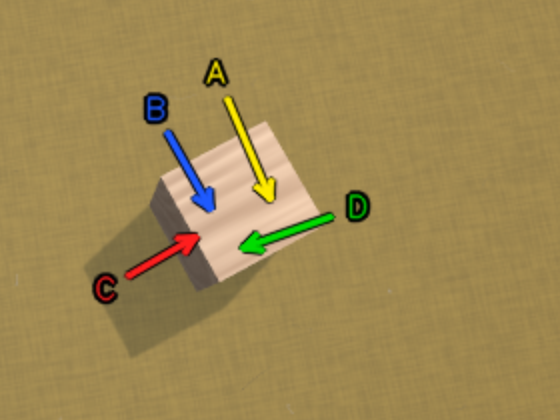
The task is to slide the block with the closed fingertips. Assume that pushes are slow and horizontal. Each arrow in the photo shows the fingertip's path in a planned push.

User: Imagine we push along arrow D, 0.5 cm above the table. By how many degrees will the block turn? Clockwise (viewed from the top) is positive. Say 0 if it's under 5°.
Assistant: 35
